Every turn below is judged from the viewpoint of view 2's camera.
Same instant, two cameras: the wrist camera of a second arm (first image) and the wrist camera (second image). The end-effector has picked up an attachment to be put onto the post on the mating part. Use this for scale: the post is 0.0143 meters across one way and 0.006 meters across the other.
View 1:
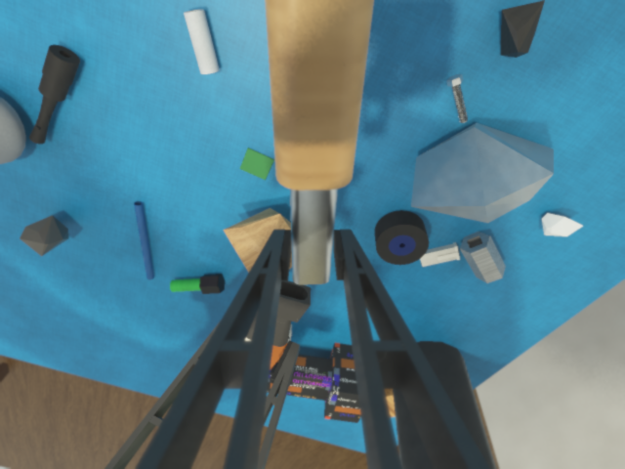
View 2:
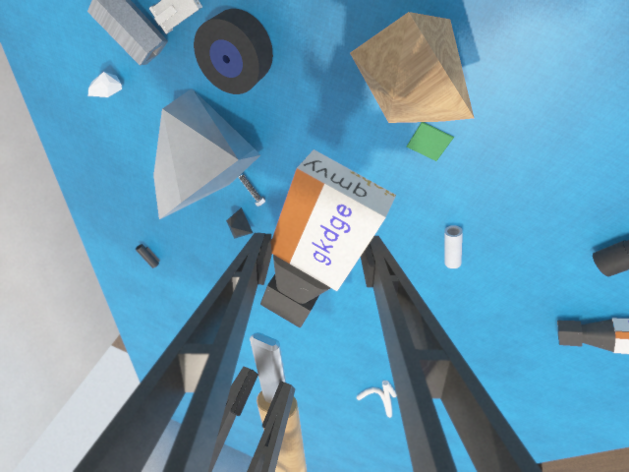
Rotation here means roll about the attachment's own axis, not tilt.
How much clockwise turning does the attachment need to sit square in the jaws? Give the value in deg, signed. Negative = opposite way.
-23.4

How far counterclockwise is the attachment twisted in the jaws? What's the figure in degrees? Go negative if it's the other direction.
-23.4
